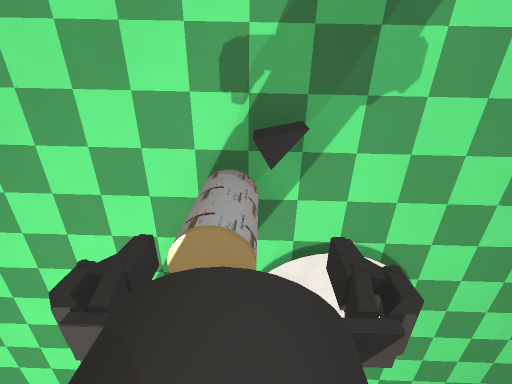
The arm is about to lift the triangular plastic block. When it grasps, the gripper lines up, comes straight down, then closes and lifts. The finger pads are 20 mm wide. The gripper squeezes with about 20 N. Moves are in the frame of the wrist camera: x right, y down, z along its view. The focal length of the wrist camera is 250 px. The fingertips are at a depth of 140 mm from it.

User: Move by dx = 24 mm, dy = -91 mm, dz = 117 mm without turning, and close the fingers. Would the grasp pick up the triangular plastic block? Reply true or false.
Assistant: true

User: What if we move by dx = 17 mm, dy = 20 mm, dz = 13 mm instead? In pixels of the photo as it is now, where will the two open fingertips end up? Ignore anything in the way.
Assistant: (193, 278) and (350, 280)

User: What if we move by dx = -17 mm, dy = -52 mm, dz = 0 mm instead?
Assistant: (126, 158) and (297, 160)

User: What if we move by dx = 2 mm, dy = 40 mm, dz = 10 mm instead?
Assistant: (166, 312) and (325, 316)

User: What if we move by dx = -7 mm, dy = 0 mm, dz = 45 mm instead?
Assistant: (172, 236) and (301, 238)

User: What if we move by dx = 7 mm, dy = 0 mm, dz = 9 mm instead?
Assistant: (173, 247) and (334, 249)

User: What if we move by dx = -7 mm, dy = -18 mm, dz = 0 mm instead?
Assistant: (143, 219) and (314, 221)

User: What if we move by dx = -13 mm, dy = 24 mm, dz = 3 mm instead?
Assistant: (135, 291) and (303, 294)
